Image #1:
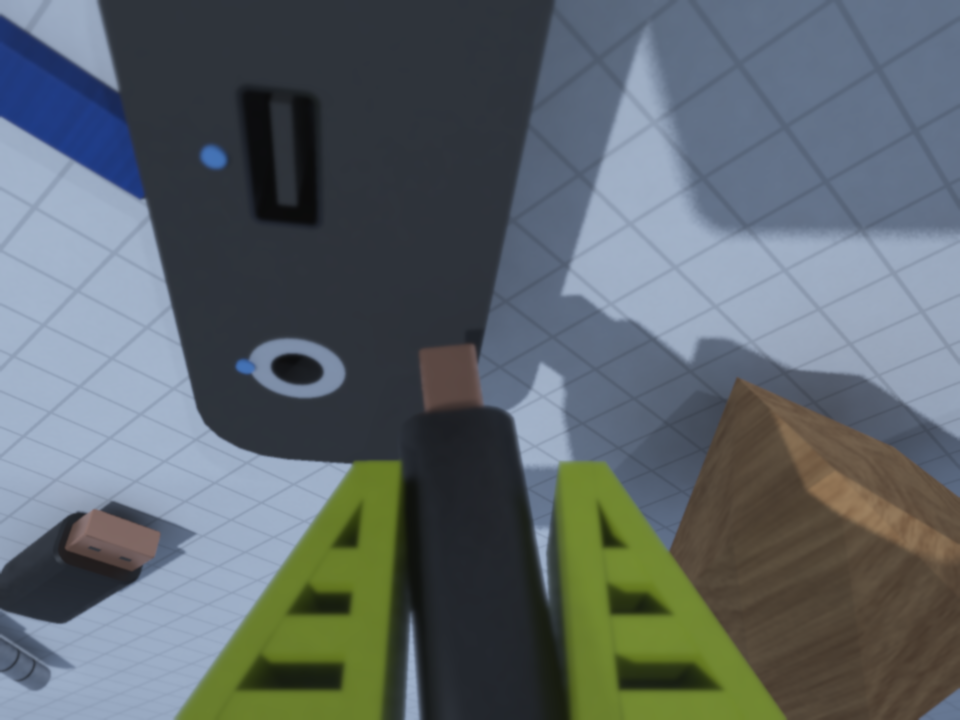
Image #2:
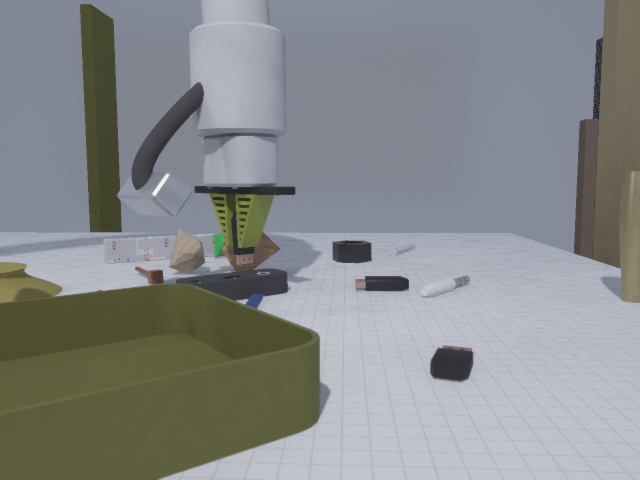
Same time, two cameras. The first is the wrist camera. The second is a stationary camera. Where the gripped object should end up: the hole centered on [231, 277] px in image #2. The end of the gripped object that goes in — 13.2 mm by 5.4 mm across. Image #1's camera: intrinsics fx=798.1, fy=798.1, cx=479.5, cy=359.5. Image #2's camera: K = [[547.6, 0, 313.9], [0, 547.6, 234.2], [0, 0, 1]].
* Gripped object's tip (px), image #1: [448, 384]
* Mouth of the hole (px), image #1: [282, 162]
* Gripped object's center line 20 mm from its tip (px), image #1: [472, 568]
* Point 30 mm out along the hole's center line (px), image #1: [206, 468]
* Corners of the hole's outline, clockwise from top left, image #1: [240, 88], [314, 96], [318, 226], [255, 219]
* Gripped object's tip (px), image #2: [245, 264]
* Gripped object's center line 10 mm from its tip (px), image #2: [244, 251]
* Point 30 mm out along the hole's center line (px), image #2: [230, 238]
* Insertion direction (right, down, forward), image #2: [0.00, 0.99, 0.10]
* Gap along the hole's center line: 6 mm
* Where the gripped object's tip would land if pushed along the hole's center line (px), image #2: [245, 271]
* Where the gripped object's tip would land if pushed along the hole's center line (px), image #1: [450, 339]
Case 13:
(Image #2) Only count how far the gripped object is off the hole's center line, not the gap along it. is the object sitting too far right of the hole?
yes
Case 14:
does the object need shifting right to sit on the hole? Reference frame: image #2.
no
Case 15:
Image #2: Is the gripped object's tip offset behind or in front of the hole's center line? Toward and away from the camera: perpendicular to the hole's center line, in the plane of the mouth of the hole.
Behind
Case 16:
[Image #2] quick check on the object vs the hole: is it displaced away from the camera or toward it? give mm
away from the camera, 24 mm
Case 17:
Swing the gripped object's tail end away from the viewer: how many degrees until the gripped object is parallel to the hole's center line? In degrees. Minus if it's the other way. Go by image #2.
-6.6
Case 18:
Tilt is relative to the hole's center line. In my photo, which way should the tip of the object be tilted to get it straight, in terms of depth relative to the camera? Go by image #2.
Away from the camera
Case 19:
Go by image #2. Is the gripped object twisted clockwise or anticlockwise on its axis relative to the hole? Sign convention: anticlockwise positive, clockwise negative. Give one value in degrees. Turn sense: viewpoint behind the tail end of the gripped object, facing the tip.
7.6
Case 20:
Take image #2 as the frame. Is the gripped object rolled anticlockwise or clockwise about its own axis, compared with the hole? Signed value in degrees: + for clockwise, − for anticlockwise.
-7.6
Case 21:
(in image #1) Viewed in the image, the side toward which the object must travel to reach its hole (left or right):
Left
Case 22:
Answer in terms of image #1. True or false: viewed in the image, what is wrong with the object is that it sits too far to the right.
True
